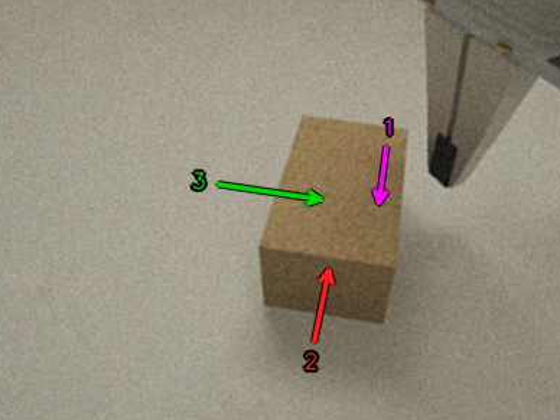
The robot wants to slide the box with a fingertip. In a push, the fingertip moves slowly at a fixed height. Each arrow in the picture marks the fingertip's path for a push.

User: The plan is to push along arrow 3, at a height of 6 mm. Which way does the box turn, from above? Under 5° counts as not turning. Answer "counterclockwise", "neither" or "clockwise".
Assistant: clockwise
